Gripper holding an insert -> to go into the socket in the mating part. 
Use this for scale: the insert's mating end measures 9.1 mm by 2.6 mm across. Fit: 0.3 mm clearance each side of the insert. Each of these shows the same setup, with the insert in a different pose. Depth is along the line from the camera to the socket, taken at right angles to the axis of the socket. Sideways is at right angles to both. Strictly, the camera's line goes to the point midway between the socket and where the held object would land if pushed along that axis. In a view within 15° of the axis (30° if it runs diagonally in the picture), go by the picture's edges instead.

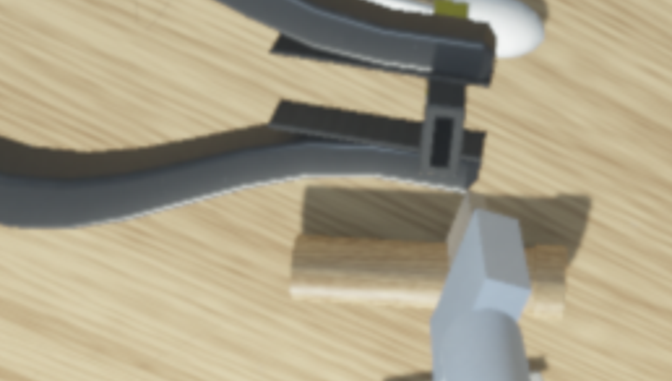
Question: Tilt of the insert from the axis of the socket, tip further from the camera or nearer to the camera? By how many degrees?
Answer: further, 5 degrees
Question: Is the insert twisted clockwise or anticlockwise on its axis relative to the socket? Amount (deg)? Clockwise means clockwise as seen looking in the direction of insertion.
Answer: clockwise, 14 degrees
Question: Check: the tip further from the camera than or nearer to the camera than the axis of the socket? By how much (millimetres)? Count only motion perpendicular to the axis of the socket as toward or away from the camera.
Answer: further, 1.7 mm
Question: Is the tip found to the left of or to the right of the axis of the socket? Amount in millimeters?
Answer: right, 4.0 mm
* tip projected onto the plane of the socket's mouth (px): (467, 152)
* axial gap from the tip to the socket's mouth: 17.5 mm

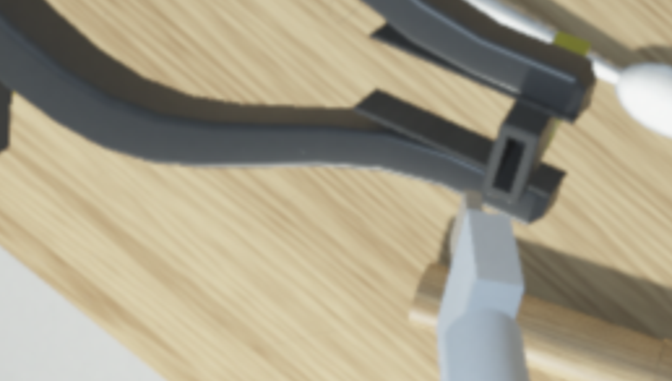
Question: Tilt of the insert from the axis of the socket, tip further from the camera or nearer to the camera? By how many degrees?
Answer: further, 9 degrees
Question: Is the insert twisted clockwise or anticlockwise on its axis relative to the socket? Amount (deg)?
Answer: anticlockwise, 1 degree
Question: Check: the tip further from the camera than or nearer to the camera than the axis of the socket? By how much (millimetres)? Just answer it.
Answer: further, 3.3 mm
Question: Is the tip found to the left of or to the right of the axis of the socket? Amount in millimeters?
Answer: left, 1.9 mm
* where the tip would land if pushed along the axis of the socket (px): (489, 174)
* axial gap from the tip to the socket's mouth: 13.1 mm

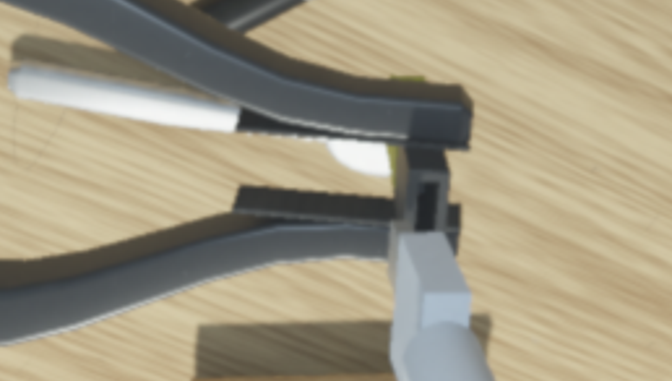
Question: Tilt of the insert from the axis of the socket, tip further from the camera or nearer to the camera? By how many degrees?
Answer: further, 2 degrees
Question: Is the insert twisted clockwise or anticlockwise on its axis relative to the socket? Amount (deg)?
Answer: 0 degrees
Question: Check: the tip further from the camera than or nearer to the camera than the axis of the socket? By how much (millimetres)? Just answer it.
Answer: further, 3.1 mm
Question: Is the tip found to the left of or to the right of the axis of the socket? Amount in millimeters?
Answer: left, 5.3 mm
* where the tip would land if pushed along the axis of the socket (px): (395, 234)
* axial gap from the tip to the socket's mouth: 3.5 mm

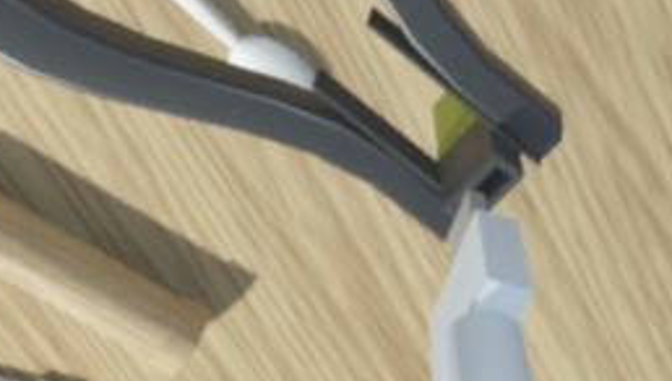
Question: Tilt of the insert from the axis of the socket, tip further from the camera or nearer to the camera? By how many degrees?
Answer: 0 degrees
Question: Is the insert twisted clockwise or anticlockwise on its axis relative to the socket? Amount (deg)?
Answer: anticlockwise, 21 degrees
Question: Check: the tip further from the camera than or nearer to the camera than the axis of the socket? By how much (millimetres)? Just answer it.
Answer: nearer, 3.8 mm
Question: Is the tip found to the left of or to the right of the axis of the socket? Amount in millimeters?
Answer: left, 3.3 mm
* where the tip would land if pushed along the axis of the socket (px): (459, 174)
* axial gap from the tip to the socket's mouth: 12.9 mm

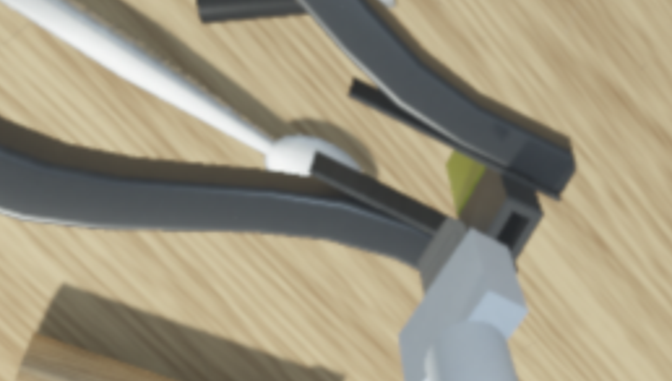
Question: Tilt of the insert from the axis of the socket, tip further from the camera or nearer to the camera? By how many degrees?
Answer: 0 degrees
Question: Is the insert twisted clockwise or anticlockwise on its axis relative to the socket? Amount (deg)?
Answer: clockwise, 4 degrees
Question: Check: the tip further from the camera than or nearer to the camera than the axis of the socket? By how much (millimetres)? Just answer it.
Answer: nearer, 2.5 mm
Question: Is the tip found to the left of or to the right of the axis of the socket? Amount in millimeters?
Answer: left, 9.6 mm
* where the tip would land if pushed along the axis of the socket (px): (440, 241)
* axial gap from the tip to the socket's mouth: 0.2 mm

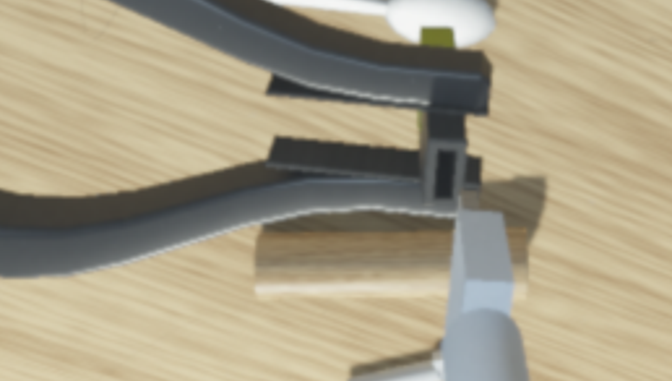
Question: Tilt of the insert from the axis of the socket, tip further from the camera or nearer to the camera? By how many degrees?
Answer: further, 7 degrees
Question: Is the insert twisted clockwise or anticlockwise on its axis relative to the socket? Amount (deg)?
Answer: clockwise, 1 degree
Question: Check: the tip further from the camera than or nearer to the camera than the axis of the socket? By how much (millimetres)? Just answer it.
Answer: nearer, 3.7 mm
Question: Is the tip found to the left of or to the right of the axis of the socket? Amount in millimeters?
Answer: right, 2.5 mm
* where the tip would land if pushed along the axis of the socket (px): (458, 154)
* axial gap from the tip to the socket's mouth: 16.2 mm

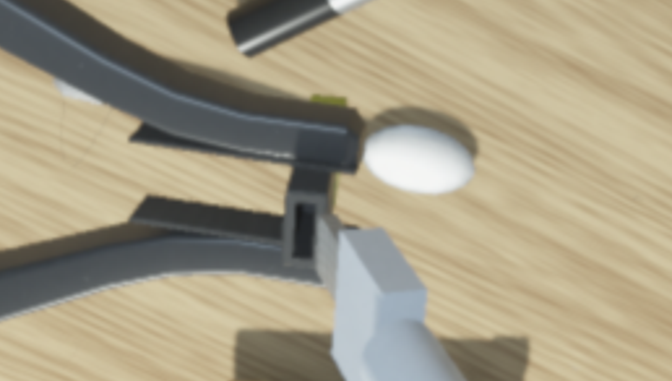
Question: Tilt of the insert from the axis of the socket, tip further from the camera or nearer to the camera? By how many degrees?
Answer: further, 5 degrees
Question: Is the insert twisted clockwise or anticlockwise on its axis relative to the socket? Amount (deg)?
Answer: 0 degrees
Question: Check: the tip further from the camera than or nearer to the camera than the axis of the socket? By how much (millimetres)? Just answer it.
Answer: nearer, 1.7 mm
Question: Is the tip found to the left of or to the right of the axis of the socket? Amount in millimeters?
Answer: right, 3.4 mm
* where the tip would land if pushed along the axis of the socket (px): (328, 226)
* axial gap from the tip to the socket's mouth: 4.6 mm
